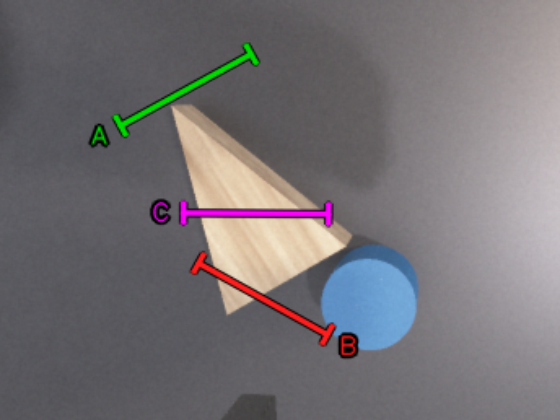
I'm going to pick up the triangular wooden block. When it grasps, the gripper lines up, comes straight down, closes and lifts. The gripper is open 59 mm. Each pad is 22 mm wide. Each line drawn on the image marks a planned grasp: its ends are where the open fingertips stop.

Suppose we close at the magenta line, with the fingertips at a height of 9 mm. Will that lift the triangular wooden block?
No.
